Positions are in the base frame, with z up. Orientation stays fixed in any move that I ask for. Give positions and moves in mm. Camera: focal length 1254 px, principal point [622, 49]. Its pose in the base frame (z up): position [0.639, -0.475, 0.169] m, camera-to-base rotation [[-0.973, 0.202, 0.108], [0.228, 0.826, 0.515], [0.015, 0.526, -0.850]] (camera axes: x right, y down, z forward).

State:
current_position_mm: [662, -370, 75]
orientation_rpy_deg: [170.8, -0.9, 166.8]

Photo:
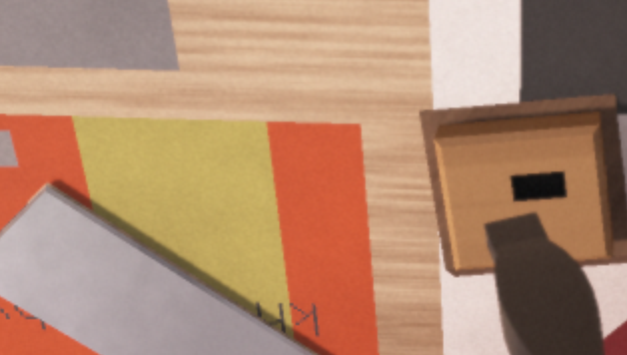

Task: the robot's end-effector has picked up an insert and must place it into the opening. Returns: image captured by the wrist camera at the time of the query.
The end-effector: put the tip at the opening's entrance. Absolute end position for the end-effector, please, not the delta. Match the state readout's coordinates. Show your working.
Now at [662, -370, 75]
Move by [0, 12, -25]
x: 662 + 0 = 662
y: -370 + 12 = -358
z: 75 - 25 = 50
Answer: [662, -358, 50]
